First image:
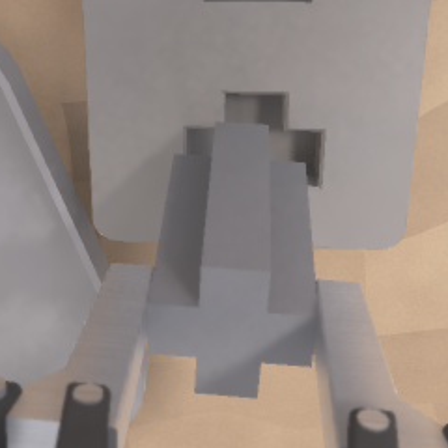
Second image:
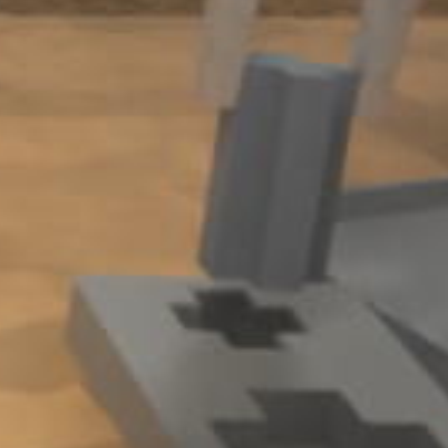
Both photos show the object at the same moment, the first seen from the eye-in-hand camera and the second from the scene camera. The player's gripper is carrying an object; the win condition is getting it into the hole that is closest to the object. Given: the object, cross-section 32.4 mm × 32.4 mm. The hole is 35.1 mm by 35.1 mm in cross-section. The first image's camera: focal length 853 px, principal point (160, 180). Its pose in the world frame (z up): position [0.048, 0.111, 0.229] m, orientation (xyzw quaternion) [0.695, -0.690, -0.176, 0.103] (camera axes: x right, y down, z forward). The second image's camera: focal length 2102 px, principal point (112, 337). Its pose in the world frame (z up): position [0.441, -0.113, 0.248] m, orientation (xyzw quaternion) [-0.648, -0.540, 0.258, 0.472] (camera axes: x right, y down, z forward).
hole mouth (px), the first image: (252, 158)
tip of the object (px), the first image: (237, 180)
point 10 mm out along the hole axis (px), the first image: (252, 173)
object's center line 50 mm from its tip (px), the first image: (231, 309)
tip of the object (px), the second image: (260, 274)
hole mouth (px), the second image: (238, 317)
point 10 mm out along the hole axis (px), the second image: (246, 284)
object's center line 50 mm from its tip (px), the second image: (289, 93)
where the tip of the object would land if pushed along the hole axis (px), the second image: (250, 317)
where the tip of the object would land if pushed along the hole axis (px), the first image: (238, 161)

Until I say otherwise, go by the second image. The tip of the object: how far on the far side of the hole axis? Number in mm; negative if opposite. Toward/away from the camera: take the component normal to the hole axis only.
2.3

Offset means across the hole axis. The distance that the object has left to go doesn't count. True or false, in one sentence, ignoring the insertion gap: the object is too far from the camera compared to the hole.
True, it is too far from the camera.

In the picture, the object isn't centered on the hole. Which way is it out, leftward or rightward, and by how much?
Rightward, 3.0 mm

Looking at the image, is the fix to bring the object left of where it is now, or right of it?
The fix is to bring it left.

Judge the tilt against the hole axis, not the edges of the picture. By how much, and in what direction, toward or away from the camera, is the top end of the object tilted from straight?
8° away from the camera

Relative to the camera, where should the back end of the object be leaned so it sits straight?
Toward the camera

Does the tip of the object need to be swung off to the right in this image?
No.

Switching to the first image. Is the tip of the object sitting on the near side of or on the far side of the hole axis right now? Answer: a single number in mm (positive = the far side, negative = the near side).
0.8

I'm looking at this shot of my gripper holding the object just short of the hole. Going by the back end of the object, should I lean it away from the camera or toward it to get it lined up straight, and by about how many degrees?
Toward the camera, 9°

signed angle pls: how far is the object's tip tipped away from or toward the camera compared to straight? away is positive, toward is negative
-9°
